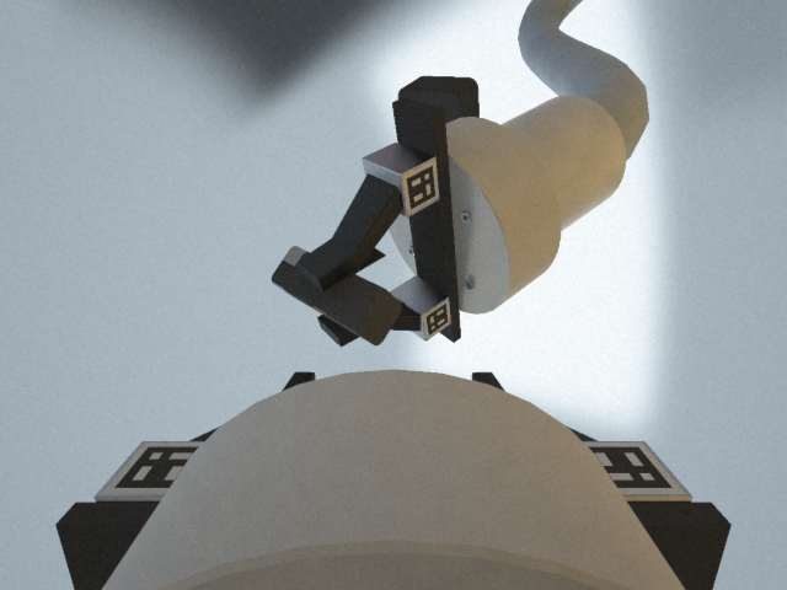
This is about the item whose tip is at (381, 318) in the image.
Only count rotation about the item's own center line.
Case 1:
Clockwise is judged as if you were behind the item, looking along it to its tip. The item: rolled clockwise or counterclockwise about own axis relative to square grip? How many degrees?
clockwise, 28°
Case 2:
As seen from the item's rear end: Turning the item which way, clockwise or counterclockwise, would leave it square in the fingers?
counterclockwise
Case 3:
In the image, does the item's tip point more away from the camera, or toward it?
toward
